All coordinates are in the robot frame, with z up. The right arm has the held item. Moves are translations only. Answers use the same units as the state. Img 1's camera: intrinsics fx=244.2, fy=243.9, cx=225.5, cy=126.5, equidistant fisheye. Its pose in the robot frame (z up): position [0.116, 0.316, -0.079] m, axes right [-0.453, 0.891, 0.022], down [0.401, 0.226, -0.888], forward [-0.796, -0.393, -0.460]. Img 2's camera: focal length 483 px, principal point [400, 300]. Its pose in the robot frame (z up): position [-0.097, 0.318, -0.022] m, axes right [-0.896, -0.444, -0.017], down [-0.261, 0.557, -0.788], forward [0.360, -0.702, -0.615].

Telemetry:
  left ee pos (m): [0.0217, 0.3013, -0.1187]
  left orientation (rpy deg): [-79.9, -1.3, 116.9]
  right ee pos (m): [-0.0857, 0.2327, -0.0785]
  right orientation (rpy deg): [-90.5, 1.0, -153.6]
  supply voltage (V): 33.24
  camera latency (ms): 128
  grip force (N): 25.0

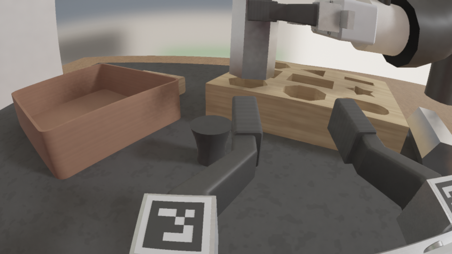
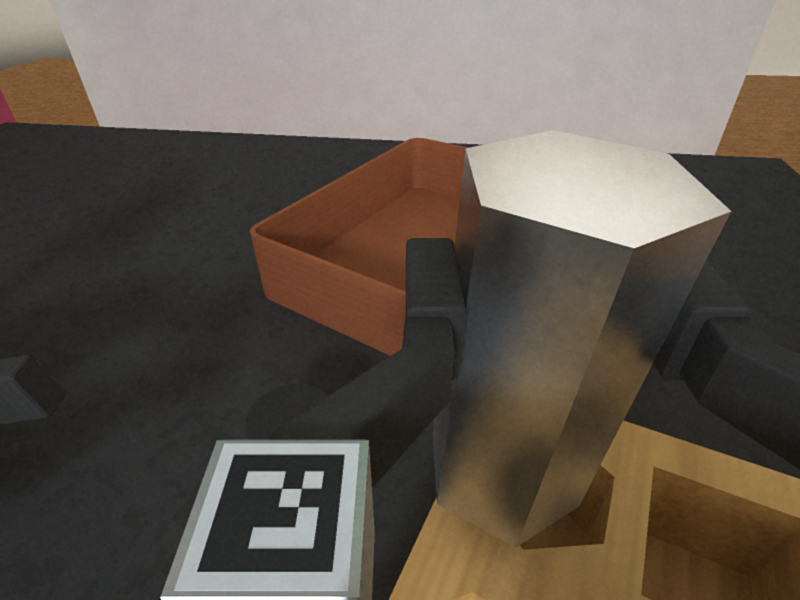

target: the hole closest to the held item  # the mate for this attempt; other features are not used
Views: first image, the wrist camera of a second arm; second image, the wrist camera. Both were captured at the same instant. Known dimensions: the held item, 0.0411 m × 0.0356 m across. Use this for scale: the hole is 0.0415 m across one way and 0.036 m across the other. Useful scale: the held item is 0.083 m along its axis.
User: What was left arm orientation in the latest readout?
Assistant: [-79.9, -1.3, 116.9]

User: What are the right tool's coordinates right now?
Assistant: [-0.0857, 0.2327, -0.0785]

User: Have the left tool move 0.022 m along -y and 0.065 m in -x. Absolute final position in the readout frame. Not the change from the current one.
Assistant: [-0.0433, 0.2793, -0.1187]
